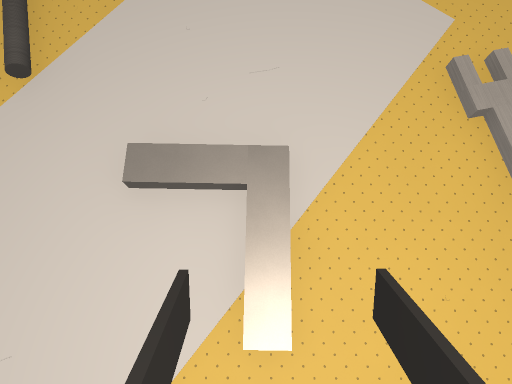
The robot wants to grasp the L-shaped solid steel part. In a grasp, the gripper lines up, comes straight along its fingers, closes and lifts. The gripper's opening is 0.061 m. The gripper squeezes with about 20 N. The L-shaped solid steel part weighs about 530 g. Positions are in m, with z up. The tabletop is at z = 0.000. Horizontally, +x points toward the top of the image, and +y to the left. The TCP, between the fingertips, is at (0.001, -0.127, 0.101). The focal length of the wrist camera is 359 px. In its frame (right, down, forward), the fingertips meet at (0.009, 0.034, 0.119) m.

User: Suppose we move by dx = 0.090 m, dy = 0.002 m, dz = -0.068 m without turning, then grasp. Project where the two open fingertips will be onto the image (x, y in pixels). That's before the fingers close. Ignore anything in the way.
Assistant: (214, 139) and (317, 139)

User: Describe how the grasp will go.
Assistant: The fingers miss it, and close on air.

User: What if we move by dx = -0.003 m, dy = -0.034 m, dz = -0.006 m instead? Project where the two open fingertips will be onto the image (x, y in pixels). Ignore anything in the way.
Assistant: (290, 304) and (467, 303)

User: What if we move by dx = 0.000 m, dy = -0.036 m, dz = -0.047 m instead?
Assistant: (286, 297) and (419, 296)

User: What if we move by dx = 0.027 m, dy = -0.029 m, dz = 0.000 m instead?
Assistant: (276, 215) and (447, 214)

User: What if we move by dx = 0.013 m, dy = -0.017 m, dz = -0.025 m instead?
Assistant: (243, 262) and (392, 262)

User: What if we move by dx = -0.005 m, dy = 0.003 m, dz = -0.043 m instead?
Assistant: (197, 309) and (336, 309)

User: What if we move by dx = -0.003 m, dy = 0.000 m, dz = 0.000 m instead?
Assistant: (189, 303) and (374, 302)

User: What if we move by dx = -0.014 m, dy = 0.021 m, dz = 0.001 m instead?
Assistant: (119, 339) and (311, 338)
